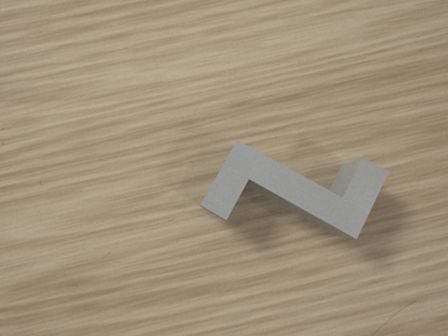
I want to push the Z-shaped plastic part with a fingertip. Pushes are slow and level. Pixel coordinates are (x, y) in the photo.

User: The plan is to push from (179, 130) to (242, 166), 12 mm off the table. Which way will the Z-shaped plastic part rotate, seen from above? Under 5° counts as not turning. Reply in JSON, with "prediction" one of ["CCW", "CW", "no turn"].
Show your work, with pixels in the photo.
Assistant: In the photo, it goes mostly right.
The center of mass is at (288, 190).
The push's line passes through the center of mass.
Pushing right, through the center of mass, slides it with almost no turn.
Answer: {"prediction": "no turn"}
